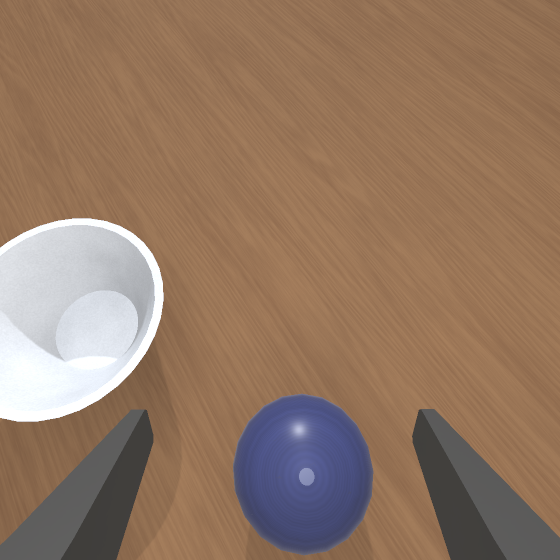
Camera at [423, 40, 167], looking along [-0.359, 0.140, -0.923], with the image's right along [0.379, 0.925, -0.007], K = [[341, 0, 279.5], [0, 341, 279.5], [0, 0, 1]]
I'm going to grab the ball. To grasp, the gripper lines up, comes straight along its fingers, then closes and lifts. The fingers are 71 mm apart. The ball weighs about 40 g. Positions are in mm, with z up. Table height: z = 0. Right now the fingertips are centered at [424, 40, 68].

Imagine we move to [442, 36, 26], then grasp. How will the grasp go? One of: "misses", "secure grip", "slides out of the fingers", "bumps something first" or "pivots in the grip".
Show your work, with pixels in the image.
Open fingertips: [192, 478] and [389, 478]
Their height above the table: 26 mm
Way in: clear.
The fingers overlap it by 22 mm from their tips.
Width at the pads: 49 mm
Once gripped, the pads press on it about 10° from head-on.
Weight: about 40 g
Center of mass: [302, 466]
The pads can hold that.
Answer: secure grip
